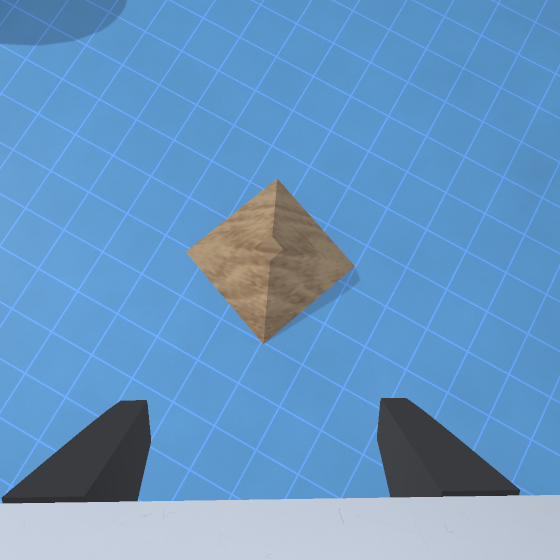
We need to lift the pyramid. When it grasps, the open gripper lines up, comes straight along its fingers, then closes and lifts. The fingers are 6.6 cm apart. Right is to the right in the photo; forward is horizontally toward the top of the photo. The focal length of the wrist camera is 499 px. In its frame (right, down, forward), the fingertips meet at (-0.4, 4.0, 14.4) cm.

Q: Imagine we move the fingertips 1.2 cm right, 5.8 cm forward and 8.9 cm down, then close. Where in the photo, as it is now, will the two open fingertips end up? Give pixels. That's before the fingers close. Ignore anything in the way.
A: (221, 274) and (357, 274)

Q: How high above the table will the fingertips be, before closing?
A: 0.1 cm

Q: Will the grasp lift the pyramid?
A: No

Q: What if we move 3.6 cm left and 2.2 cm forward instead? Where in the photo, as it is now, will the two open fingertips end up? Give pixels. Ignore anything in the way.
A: (28, 342) and (255, 340)
